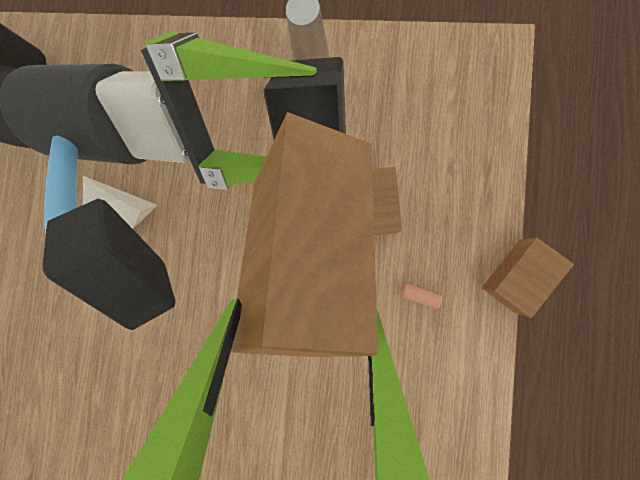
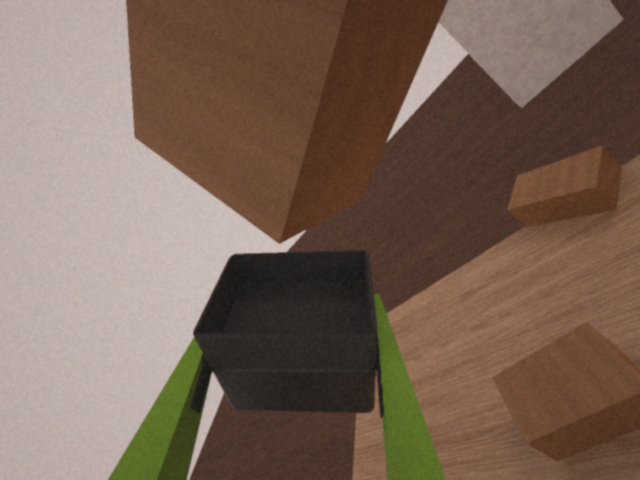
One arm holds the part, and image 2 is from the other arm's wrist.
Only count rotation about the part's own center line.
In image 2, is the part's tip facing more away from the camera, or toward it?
Away
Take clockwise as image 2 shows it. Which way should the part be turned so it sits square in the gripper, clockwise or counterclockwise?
Counterclockwise
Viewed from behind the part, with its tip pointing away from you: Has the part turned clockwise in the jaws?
Yes
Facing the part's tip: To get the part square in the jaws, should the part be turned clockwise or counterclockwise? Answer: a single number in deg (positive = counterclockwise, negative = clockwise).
-32
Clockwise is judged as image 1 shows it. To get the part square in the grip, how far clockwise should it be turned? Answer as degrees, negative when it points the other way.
-32
